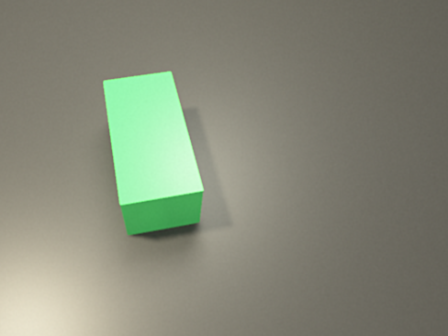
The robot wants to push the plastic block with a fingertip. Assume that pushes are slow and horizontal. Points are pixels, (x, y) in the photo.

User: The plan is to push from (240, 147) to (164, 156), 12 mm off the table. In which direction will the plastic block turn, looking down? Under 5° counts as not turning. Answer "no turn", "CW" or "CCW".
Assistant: no turn
